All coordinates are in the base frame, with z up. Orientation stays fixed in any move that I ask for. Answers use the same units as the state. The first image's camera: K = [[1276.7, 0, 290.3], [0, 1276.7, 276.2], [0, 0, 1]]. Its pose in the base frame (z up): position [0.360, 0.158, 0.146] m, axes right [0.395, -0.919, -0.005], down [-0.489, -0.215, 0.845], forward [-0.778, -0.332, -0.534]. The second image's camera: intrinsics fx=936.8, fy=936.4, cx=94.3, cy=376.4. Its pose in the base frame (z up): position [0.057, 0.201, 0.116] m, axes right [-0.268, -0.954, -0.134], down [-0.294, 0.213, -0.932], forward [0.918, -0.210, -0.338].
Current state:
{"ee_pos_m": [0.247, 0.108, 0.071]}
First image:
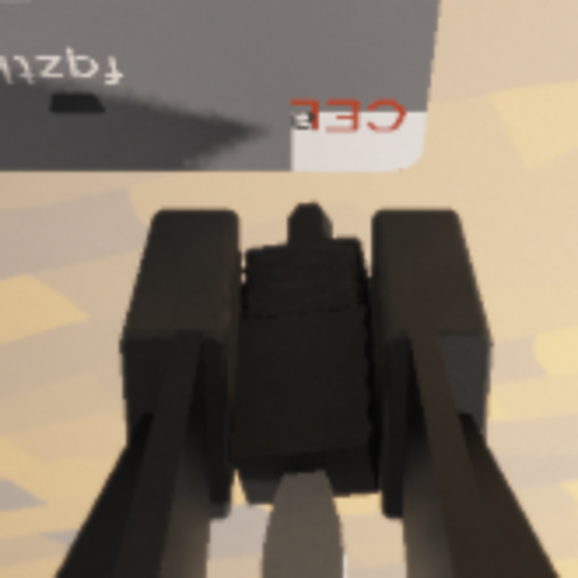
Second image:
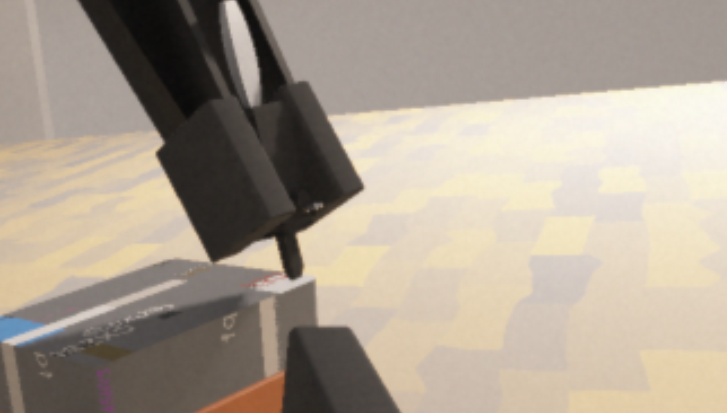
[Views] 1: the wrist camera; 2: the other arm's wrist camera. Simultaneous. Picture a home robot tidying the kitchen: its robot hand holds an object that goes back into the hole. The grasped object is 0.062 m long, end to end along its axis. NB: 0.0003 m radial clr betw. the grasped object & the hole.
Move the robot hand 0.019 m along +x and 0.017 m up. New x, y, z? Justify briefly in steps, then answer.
Now at [0.247, 0.108, 0.071]
Move by [0.019, 0.000, 0.017]
x: 0.247 + 0.019 = 0.266
y: 0.108 + 0.000 = 0.108
z: 0.071 + 0.017 = 0.088
Answer: [0.266, 0.108, 0.088]
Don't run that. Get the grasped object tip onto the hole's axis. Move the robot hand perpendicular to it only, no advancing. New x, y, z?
[0.251, 0.138, 0.071]
